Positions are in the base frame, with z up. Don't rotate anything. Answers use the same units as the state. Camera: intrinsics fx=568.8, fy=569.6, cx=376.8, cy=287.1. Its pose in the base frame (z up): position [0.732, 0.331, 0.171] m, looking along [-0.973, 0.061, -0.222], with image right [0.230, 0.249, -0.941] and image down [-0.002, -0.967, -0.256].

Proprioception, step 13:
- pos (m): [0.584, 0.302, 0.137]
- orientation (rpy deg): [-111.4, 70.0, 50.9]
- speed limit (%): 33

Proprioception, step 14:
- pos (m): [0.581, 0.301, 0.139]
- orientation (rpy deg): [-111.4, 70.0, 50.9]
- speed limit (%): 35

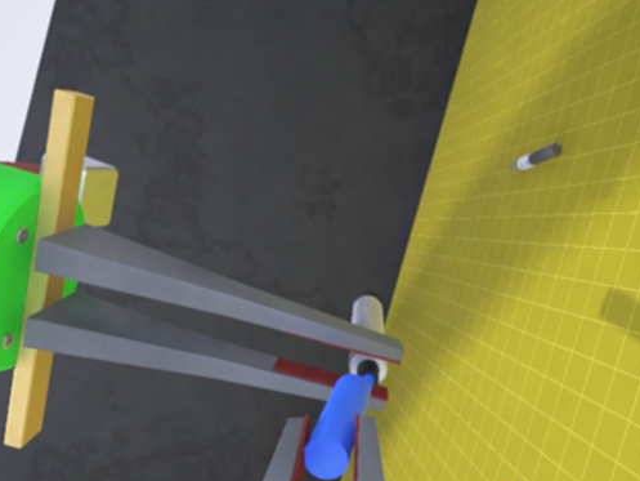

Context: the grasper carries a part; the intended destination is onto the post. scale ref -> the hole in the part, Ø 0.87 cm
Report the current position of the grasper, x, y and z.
[0.581, 0.301, 0.139]
